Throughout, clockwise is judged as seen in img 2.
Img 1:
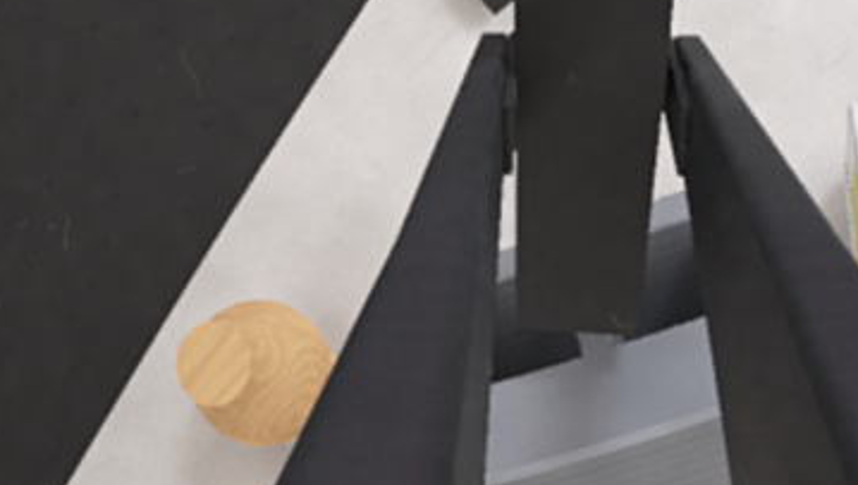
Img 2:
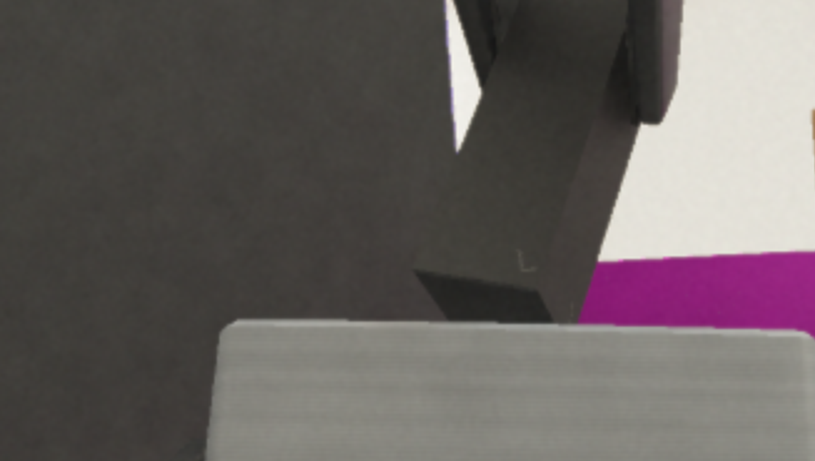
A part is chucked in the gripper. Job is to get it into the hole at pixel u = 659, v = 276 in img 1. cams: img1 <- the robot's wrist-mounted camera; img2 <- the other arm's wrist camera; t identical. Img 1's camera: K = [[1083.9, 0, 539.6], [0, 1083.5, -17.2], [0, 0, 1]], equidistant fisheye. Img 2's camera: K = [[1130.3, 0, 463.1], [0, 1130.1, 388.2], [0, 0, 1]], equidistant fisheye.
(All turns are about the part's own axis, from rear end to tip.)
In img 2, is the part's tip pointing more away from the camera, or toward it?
Toward
